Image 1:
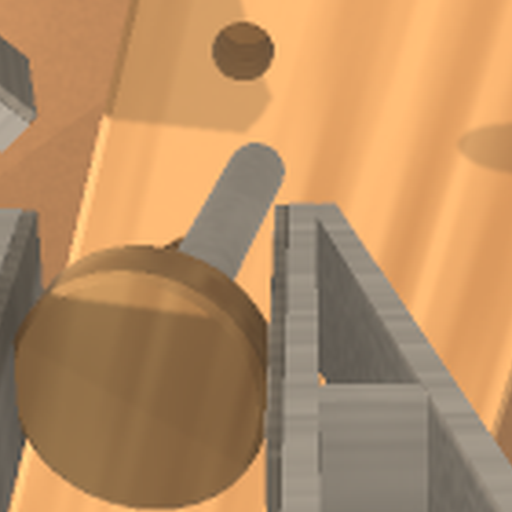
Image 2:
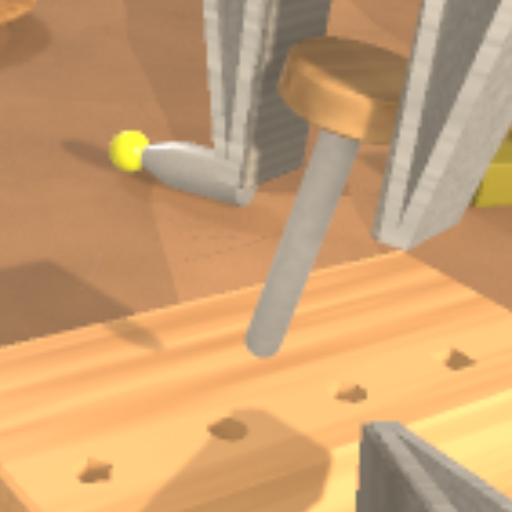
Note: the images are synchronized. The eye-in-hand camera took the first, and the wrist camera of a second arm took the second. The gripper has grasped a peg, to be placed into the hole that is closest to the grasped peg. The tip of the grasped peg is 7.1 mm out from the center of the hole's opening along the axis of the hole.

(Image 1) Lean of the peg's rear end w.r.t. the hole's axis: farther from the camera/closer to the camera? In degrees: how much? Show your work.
Tip at (261, 160)
30 mm back along its center line: (161, 347)
If it were straight, that would be at (250, 341)
The difference has a component of 16.0 px farther from the camera
At about 14.82 px/mm, that's 16.0 / 14.82 = 1.1 mm
Its rear end leans asin(1.1 / 30) = 2° that way, so its tip points closer to the camera
Answer: farther, 2 degrees

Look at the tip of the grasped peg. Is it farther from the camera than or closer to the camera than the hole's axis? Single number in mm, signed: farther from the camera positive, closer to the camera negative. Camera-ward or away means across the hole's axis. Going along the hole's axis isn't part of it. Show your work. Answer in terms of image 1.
Image 1: tip at (261, 160), hole at (243, 51)
Image 2: tip at (258, 353), hole at (227, 428)
Let g be the gap along the axis, d the offset away from image 1's camera, and s the offset to the right in image 1
s ≈ 2.1 mm
In image 1 it looks 8.0 mm out along the axis: 0.31 g + 0.95 d - 0.02 s = 8.0
In image 2 it looks 9.3 mm out along the axis: 0.83 g + 0.43 d + 0.34 s = 9.3
Solving: g = 7.2 mm, d = 6.1 mm
Answer: 6.1

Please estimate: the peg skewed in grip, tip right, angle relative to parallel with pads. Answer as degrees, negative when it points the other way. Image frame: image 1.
10
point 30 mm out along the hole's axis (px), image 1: (228, 200)
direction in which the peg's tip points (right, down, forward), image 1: [0.19, -0.34, 0.92]
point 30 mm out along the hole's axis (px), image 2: (264, 189)
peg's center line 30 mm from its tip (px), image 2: (345, 125)
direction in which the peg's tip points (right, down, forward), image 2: [-0.19, 0.78, 0.60]
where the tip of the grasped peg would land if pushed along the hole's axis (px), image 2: (249, 404)
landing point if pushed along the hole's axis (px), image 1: (263, 127)

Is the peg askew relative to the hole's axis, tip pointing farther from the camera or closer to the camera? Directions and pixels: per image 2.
farther

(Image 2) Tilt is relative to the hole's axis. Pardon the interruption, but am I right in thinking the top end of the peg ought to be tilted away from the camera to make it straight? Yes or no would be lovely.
Yes
